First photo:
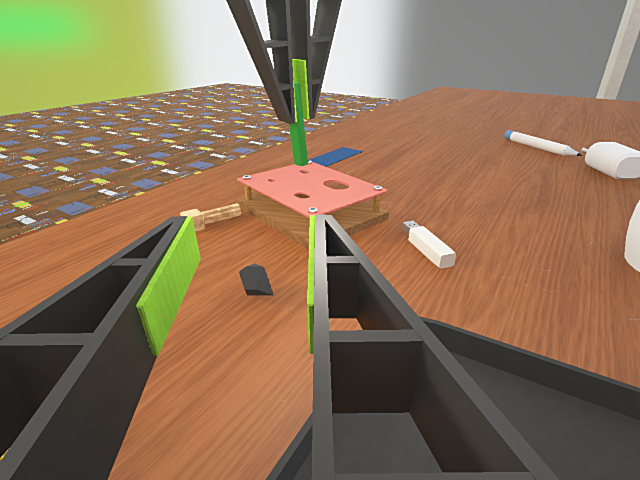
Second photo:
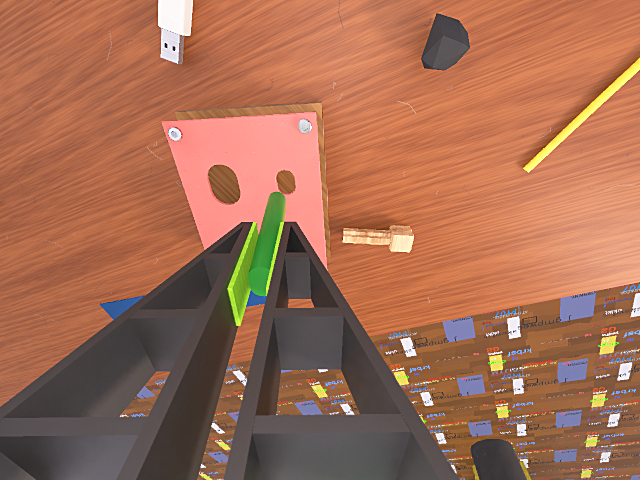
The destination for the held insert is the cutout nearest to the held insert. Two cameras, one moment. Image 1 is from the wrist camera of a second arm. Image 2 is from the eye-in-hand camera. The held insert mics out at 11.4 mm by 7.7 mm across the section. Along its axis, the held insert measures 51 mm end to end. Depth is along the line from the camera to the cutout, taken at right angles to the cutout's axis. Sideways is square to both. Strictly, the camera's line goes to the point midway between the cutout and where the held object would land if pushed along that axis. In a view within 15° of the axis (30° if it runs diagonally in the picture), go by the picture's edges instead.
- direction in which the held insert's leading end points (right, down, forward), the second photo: [-0.03, -0.55, 0.83]
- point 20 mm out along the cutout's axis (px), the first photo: [301, 167]
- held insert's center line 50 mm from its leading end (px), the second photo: [262, 278]
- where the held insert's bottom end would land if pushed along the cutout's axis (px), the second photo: [285, 184]
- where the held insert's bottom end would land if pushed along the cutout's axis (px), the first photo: [301, 194]
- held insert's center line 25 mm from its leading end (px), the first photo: [296, 126]
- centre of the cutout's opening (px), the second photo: [285, 182]
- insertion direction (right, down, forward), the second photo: [0.07, -0.54, 0.84]
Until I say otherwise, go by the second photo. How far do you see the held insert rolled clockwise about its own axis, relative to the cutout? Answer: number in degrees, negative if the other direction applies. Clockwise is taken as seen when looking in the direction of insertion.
3.4
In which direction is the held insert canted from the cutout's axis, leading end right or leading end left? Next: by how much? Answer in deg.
left, 5.6°
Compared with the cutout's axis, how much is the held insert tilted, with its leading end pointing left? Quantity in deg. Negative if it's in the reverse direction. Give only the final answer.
5.6
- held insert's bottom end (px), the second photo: [277, 203]
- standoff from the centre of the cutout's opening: 22.6 mm
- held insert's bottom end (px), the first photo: [301, 163]
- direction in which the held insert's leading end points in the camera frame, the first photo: [0.09, 0.86, 0.51]
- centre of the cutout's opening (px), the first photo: [302, 194]
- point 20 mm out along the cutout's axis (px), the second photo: [278, 199]
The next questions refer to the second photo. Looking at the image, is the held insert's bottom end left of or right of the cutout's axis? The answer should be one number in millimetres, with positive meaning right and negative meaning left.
0.3
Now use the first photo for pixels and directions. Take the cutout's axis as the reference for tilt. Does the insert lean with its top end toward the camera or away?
toward
